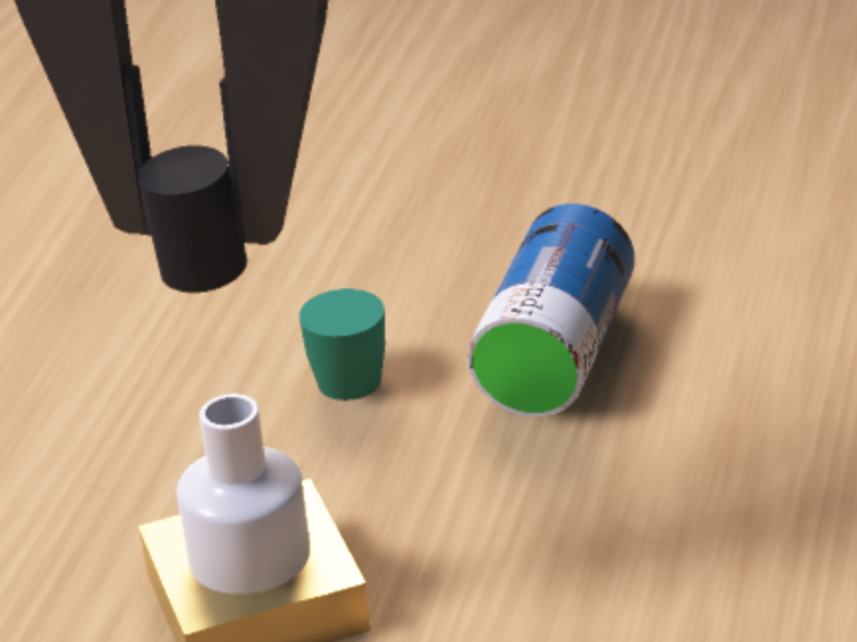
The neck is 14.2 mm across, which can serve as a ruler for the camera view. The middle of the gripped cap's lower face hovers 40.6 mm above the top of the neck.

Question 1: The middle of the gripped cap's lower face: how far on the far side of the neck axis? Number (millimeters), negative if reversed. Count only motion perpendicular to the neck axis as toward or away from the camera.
0
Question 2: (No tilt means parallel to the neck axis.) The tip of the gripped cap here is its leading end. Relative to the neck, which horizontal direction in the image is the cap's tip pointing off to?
Right
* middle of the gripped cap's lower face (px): [204, 268]
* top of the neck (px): [228, 410]
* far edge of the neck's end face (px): [226, 394]
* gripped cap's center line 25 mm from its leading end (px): [184, 177]
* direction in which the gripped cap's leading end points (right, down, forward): [0.10, 0.82, 0.57]
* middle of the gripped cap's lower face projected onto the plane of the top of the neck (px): [225, 410]
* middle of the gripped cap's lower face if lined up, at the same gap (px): [208, 268]
